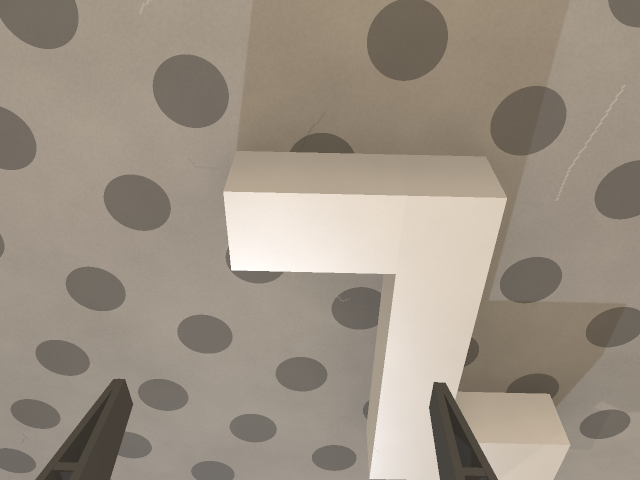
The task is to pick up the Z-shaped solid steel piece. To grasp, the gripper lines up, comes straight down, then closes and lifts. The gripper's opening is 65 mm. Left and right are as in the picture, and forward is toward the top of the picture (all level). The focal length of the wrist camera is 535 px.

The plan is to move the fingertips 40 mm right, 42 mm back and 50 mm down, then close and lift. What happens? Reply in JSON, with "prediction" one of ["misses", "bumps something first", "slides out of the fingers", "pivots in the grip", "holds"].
{"prediction": "holds"}

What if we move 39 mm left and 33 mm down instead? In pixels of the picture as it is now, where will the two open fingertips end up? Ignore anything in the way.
[23, 288] and [265, 290]
